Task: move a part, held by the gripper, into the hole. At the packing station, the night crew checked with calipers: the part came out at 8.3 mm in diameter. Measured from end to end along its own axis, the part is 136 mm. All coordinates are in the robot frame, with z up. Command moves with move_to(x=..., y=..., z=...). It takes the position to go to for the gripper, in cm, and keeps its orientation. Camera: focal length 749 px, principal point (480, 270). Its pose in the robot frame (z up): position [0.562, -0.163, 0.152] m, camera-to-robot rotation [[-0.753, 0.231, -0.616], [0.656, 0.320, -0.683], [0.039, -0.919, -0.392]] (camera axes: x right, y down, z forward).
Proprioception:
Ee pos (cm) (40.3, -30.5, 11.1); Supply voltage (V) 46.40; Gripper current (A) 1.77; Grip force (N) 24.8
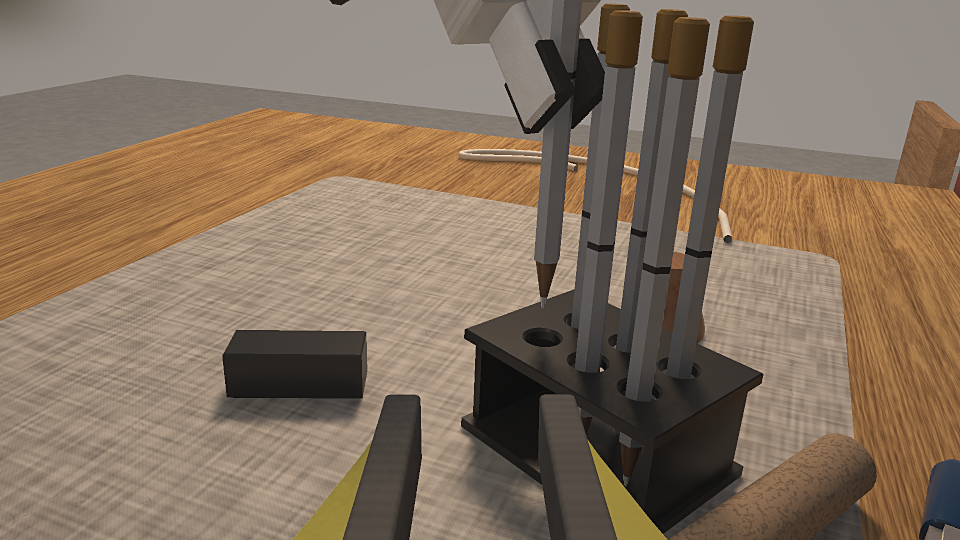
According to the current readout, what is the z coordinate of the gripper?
11.1 cm
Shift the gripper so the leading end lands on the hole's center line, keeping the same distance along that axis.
move_to(x=40.3, y=-30.4, z=11.1)
